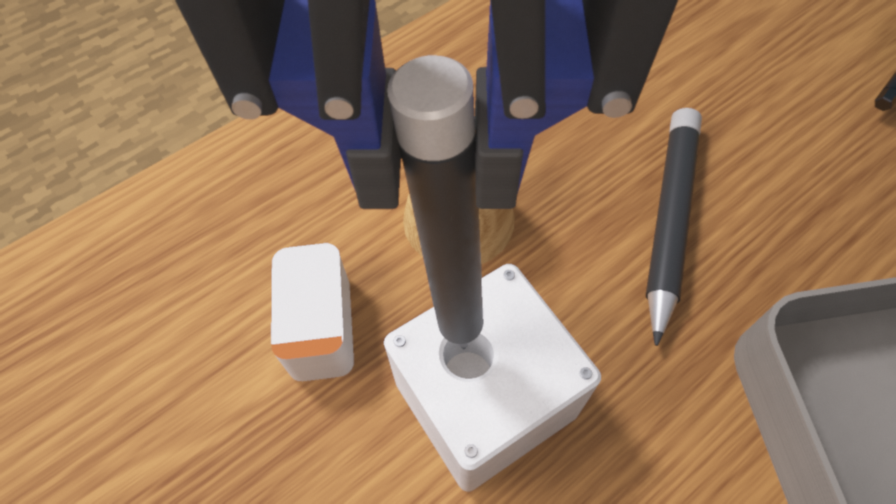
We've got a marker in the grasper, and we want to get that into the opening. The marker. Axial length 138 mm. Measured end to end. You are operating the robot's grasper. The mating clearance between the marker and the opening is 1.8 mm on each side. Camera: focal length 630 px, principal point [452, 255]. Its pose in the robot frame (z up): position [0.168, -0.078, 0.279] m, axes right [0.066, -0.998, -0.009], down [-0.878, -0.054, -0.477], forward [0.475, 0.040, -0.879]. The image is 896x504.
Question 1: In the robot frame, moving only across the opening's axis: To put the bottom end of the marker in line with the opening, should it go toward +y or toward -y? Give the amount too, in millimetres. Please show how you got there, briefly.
Move to the right ≈ 1.8 mm, along [0.03, -1.00, 0.00]
Move away from the viewer ≈ -1.2 mm, along [1.00, 0.03, 0.00]
y: 1.8 × -1.0 + -1.2 × 0.03 = -1.8 mm
Answer: 1.8 mm -y
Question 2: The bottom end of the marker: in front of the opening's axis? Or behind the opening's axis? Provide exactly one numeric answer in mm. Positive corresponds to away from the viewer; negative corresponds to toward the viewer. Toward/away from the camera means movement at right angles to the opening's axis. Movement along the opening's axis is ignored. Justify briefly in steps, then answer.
Leading end at [463, 347], opening at [468, 352]
Gap along the axis ≈ 2.4 mm
Pushed straight in, it lands at [463, 349]
Its miss has a component of 3.1 px away from the viewer
Scale that way ≈ 2.52 px/mm
Offset = 3.1 / 2.52 = 1.2 mm
Answer: 1.2
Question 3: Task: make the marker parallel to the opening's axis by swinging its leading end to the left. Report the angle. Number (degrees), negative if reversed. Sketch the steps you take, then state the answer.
Leading end at [463, 347]
50 mm back along its center line: [456, 290]
If it were straight, that would be at [465, 290]
The difference has a component of 8.6 px to the left
At about 3.28 px/mm, that's 8.6 / 3.28 = 2.6 mm
Its top leans asin(2.6 / 50) = 3° that way, so its leading end points to the right
Answer: 3
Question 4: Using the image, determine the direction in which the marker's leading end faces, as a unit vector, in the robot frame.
[0.00, -0.05, -1.00]
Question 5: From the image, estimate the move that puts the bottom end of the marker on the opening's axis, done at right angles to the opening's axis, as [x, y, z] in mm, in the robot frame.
[-1.2, -1.9, 0.0]
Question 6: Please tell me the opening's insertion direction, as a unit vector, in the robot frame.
[0.00, 0.00, -1.00]
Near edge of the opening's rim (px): [467, 377]
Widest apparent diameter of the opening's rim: 51 px
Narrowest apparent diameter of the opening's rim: 48 px
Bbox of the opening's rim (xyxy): [443, 328, 494, 377]
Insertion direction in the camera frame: [0.01, 0.48, 0.88]
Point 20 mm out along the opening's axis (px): [469, 333]
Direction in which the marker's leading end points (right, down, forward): [0.06, 0.48, 0.88]
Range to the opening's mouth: 24.1 cm
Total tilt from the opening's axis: 3°
